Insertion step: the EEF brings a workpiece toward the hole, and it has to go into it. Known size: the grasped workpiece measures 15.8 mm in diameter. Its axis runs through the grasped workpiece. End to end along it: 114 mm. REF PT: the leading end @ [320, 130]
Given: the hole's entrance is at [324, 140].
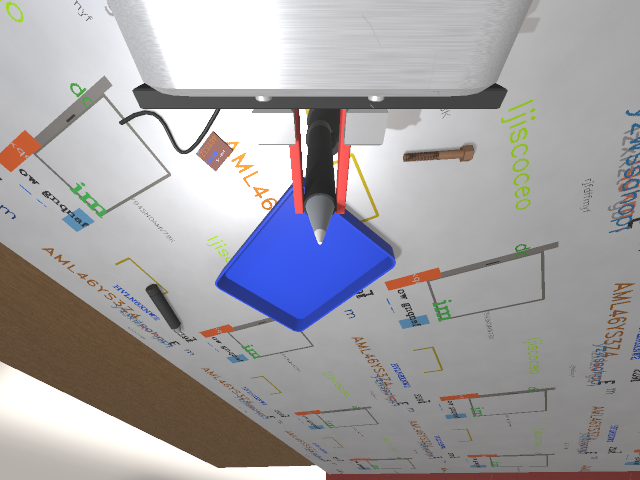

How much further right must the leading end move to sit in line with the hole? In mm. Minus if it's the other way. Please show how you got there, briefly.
Leading end at [320, 130], hole at [324, 140]
Gap along the axis ≈ 3.4 mm
Pushed straight in, it lands at [320, 128]
Its miss has a component of 5.3 px left
Scale that way ≈ 1.33 px/mm
Offset = 5.3 / 1.33 = 4.0 mm
So: 4.0
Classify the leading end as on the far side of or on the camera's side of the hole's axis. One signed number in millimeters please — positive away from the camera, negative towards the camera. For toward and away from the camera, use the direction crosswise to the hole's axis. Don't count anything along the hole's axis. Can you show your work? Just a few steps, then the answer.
Leading end at [320, 130], hole at [324, 140]
Gap along the axis ≈ 3.4 mm
Pushed straight in, it lands at [320, 128]
Its miss has a component of 11.1 px towards the camera
Scale that way ≈ 1.32 px/mm
Offset = 11.1 / 1.32 = 8.4 mm
So: -8.4
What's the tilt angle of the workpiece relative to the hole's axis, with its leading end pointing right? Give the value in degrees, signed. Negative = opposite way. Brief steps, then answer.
Leading end at [320, 130]
50 mm back along its center line: [320, 164]
If it were straight, that would be at [315, 166]
The difference has a component of 4.4 px right
At about 1.69 px/mm, that's 4.4 / 1.69 = 2.6 mm
Its back end leans asin(2.6 / 50) = 3° that way, so its leading end points left
So: -3
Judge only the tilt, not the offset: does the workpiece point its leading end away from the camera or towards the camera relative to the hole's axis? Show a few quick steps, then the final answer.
If it were straight, the workpiece would be seen about 23° from end-on
It's seen about 22° from end-on
Its back end leans 23 - 22 = 1° towards the camera, so its leading end points away from the camera
So: away
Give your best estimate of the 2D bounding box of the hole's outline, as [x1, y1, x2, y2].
[311, 127, 336, 152]
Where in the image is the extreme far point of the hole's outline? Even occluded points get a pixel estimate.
[322, 152]
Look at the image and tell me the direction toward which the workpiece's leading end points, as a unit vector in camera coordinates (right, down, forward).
[0.00, -0.71, 0.70]
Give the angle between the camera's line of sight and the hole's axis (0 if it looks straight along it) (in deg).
25°
